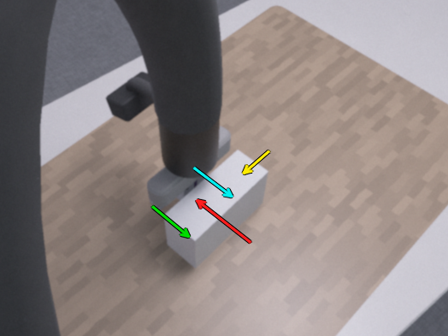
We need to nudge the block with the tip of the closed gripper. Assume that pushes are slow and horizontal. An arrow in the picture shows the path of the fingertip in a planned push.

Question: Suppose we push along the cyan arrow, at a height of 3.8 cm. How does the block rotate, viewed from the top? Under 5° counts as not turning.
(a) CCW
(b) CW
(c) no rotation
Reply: b
